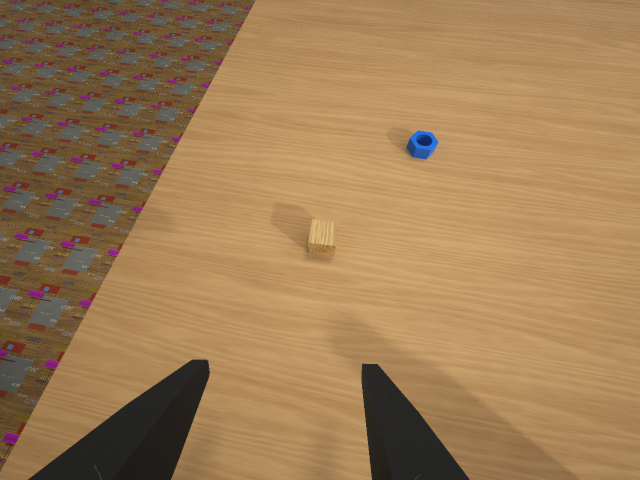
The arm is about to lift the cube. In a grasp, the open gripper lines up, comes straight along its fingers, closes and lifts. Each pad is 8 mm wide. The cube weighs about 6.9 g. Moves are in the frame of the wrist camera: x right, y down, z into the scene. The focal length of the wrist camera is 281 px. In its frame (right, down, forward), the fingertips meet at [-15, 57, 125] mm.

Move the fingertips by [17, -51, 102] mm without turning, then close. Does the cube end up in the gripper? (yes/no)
no

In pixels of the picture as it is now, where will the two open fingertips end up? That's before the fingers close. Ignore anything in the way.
[280, 247] and [364, 249]

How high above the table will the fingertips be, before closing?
23 mm

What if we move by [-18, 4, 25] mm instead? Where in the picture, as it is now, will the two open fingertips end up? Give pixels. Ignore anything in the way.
[193, 352] and [320, 355]

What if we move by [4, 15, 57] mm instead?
[249, 349] and [354, 352]

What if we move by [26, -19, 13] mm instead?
[272, 316] and [411, 319]

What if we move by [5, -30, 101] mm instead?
[264, 272] and [349, 274]

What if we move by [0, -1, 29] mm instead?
[229, 341] and [353, 344]

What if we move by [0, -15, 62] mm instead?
[245, 302] and [347, 305]

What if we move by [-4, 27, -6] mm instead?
[193, 434] and [353, 439]

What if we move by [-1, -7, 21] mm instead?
[223, 335] and [354, 338]
